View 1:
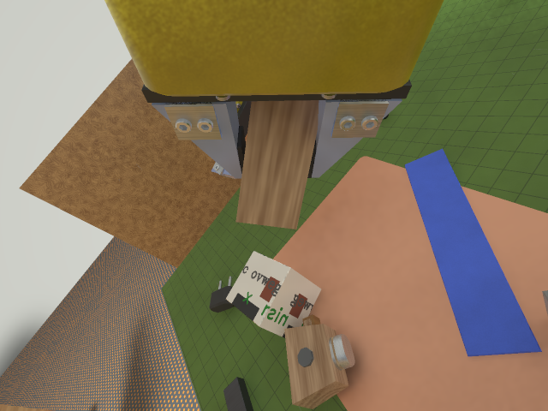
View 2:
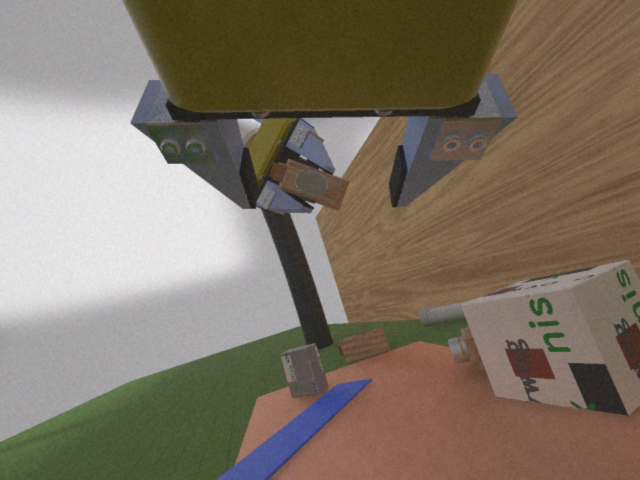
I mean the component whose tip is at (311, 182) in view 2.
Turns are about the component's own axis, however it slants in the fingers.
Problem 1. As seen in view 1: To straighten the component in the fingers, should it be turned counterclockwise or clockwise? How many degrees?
Counterclockwise, 10°
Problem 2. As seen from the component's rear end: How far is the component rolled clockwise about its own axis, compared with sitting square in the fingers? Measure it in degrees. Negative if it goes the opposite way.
10
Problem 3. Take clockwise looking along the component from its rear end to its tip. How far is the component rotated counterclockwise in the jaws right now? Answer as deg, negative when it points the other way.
-10
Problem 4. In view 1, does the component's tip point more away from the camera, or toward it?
Away
